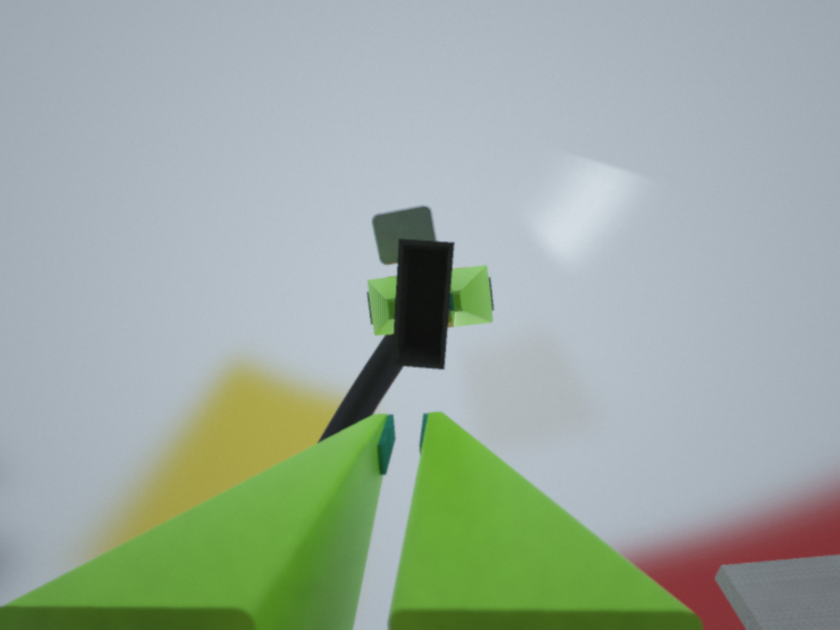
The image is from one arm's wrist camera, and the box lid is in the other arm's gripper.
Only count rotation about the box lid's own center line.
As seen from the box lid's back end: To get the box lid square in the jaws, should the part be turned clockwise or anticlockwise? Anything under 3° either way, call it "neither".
clockwise
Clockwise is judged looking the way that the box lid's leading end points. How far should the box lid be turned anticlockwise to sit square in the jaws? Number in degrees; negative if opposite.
-11
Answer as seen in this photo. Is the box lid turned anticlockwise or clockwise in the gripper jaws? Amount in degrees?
clockwise, 11°
